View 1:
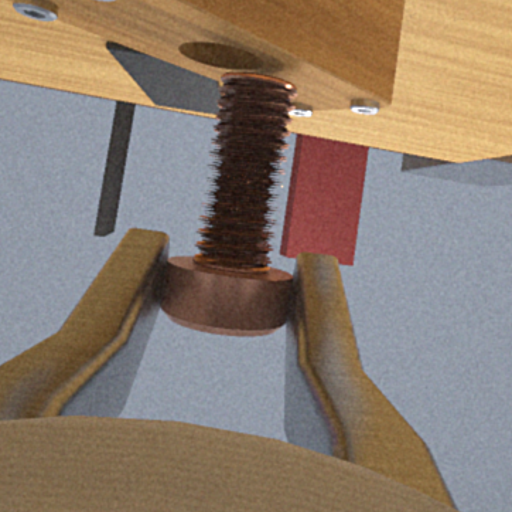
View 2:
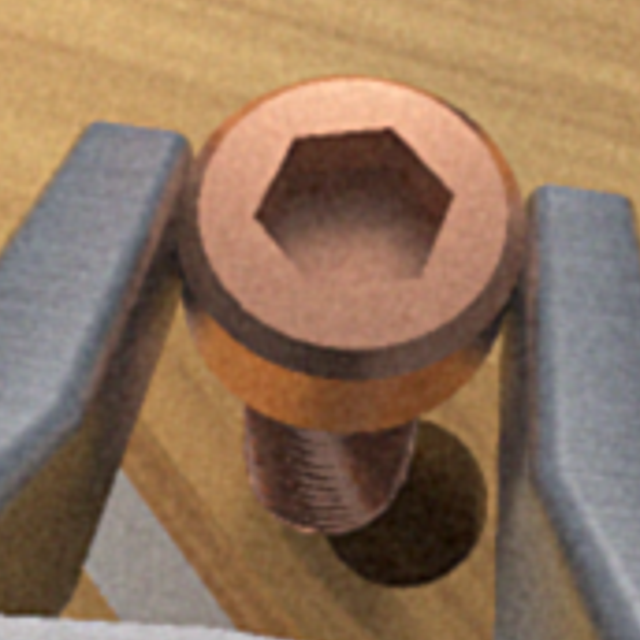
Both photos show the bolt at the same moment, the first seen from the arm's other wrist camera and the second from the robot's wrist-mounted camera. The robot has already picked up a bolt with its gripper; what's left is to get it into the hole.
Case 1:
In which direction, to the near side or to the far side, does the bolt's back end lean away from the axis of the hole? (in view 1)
Far side
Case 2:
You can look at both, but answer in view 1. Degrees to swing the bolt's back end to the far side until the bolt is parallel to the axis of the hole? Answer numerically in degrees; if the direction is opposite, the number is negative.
-3
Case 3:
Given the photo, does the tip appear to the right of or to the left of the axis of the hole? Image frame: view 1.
Right
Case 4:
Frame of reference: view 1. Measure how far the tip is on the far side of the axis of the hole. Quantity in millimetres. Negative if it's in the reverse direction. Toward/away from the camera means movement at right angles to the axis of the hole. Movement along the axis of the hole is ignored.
2
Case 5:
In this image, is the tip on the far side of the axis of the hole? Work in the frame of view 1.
Yes
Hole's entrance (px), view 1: (221,57)
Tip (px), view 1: (259,81)
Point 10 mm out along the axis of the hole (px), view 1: (213,107)
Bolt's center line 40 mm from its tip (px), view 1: (228,281)
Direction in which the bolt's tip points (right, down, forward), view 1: [0.15, -0.99, 0.03]
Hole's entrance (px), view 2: (403,499)
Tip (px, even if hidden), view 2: (326,455)
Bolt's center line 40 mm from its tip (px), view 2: (349,257)
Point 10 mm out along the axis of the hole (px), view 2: (412,467)
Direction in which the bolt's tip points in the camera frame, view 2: [-0.15, 0.61, 0.78]
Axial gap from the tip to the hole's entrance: 3 mm
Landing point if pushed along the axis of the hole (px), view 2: (325,464)
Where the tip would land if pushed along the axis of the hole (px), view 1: (261,67)
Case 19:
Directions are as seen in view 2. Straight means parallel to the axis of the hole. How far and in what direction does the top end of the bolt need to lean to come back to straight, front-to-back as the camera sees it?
3° toward the camera
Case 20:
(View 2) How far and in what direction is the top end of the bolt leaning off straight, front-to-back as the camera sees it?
3° away from the camera
